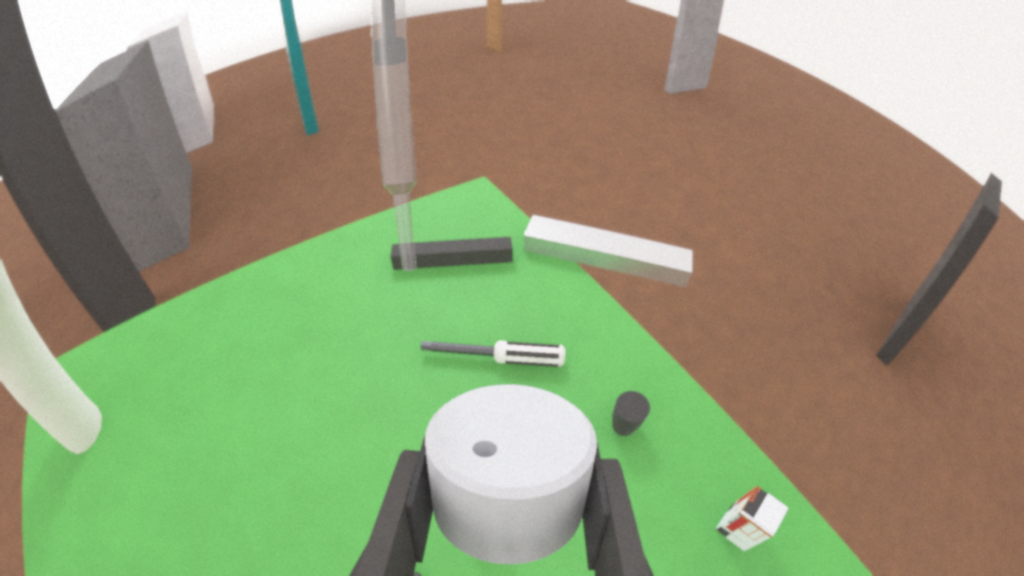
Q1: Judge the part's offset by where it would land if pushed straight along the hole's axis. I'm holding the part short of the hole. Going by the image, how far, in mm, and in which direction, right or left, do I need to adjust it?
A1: 16.3 mm, right
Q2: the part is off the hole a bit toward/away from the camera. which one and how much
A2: away, 43.8 mm
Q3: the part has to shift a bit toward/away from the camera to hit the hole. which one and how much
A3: toward, 43.8 mm
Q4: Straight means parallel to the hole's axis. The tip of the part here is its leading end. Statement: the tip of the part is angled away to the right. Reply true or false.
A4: true
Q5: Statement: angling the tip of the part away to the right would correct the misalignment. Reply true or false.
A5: false
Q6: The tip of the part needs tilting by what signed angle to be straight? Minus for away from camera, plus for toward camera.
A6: -5°
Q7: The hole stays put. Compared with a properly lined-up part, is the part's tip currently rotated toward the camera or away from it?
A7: The tip is rotated 5° toward the camera.
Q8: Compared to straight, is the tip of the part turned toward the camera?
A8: Yes
